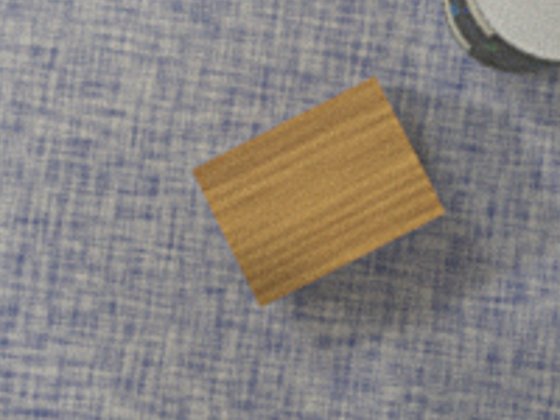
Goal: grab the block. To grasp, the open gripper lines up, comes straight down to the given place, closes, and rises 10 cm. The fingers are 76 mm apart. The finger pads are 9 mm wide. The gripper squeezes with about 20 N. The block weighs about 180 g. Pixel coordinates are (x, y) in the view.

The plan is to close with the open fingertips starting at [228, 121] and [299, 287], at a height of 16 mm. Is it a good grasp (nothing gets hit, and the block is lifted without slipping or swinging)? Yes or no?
Yes
